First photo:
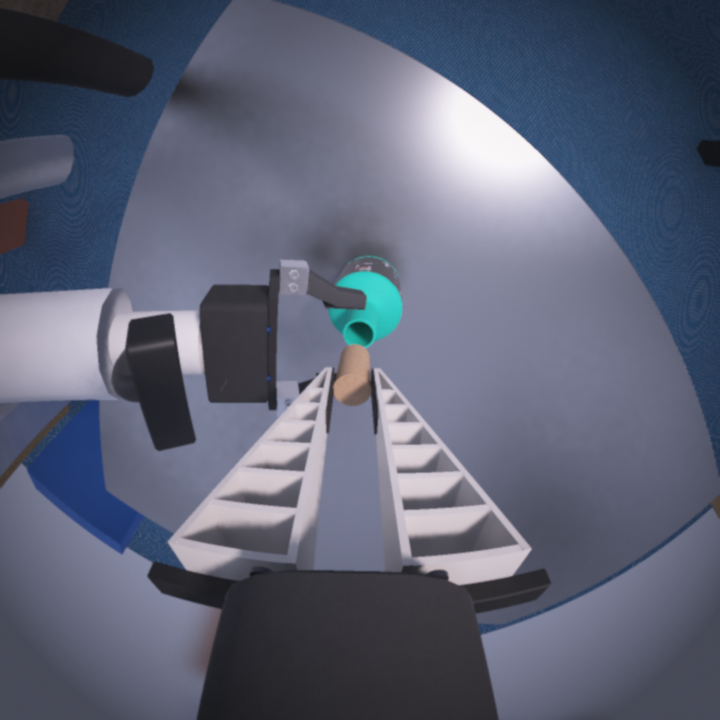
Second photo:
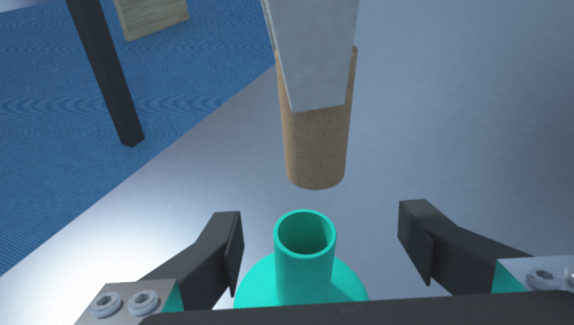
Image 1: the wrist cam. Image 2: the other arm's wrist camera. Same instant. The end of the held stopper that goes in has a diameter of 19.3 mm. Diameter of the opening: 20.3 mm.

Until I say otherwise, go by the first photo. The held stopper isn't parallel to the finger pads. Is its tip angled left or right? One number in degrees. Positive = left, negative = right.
-2
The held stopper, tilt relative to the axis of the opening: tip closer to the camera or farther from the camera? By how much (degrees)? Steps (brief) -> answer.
Tip at (355, 357)
30 mm back along its center line: (352, 382)
If it were straight, that would be at (349, 384)
The difference has a component of 1.8 px closer to the camera
At about 1.48 px/mm, that's 1.8 / 1.48 = 1.2 mm
Its tail end leans asin(1.2 / 30) = 2° that way, so its tip points farther from the camera
Answer: farther, 2°
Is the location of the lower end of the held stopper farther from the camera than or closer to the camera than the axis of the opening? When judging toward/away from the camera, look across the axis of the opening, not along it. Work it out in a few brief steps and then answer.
The first photo: tip at (355, 357), opening at (359, 334)
The second photo: tip at (315, 171), opening at (304, 231)
Let g be the gap along the axis, d the offset away from the first photo's camera, and s the offset to the right in the first photo
s ≈ 0.2 mm
In the first photo it looks 14.7 mm out along the axis: 0.44 g + 0.9 d = 14.7
In the second photo it looks 18.7 mm out along the axis: 0.64 g + 0.04 d + 0.76 s = 18.7
Solving: g = 28.8 mm, d = 2.2 mm
Answer: farther
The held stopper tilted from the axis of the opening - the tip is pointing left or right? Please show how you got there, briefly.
Tip at (355, 357)
30 mm back along its center line: (352, 382)
If it were straight, that would be at (349, 384)
The difference has a component of 2.8 px right
At about 1.81 px/mm, that's 2.8 / 1.81 = 1.5 mm
Its tail end leans asin(1.5 / 30) = 3° that way, so its tip points left
Answer: left
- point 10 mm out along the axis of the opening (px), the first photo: (358, 340)
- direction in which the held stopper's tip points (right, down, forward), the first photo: [0.03, -0.48, 0.88]
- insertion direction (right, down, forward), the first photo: [0.09, -0.50, 0.86]
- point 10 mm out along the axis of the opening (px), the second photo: (305, 213)
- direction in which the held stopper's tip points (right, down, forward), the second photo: [0.05, 0.82, 0.57]
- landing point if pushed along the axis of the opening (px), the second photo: (311, 231)
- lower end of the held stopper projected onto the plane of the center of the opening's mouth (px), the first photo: (358, 337)
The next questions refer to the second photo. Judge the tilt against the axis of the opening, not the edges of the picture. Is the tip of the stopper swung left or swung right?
It's swung right.
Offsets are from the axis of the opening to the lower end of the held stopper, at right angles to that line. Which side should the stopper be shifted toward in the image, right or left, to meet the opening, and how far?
Left, 2.4 mm
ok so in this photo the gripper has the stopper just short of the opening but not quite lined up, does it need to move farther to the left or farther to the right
farther to the left
